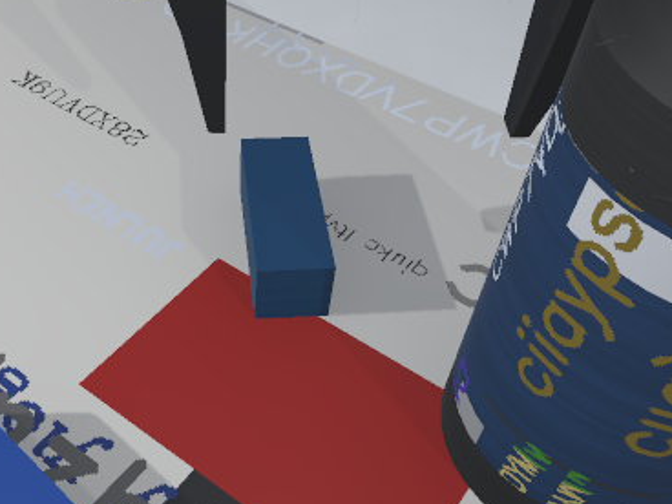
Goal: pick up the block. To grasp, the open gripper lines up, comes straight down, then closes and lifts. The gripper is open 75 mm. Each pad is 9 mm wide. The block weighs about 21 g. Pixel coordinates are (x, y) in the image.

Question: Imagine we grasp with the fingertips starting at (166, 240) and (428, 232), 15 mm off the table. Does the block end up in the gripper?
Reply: Yes.
